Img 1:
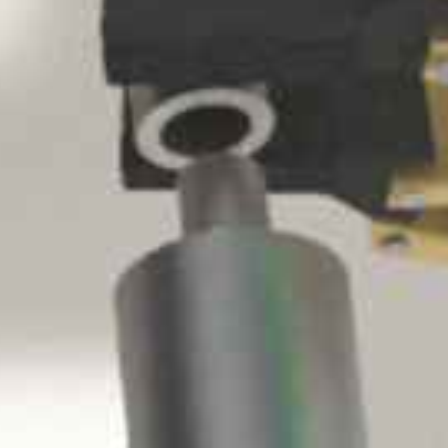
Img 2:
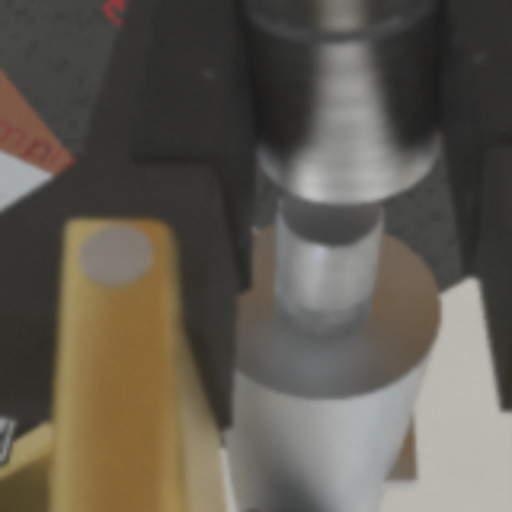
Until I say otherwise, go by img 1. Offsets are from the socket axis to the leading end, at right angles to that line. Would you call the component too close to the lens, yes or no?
Yes
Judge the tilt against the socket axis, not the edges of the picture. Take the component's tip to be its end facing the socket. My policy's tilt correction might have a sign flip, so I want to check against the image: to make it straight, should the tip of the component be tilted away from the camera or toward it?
The tip should be tilted toward the camera.
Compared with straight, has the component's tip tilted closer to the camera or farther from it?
Farther from the camera.
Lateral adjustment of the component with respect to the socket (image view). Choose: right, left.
Left
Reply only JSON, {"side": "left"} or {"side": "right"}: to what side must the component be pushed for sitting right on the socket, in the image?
{"side": "left"}
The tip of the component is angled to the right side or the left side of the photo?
It is angled to the right side.
